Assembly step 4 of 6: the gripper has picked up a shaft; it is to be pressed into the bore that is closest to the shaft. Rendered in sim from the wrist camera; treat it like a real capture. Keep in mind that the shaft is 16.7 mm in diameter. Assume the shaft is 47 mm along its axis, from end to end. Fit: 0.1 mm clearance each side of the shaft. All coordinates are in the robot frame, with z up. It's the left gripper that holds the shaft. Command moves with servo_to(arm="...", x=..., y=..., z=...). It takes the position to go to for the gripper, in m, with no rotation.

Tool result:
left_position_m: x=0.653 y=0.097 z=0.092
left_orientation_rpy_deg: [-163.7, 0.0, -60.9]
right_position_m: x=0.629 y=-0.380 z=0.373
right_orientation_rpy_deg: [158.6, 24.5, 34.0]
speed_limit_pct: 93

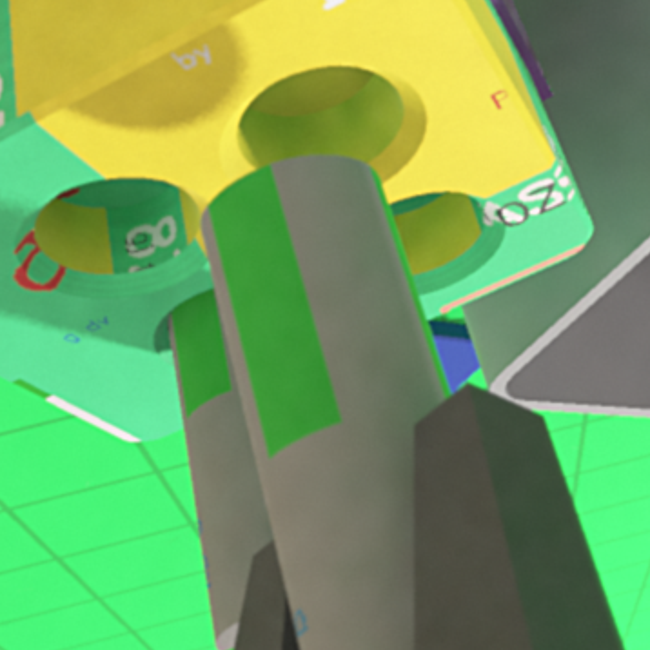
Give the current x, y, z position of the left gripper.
x=0.653 y=0.097 z=0.092
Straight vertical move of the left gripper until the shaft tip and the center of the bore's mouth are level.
servo_to(arm="left", x=0.653, y=0.097, z=0.082)
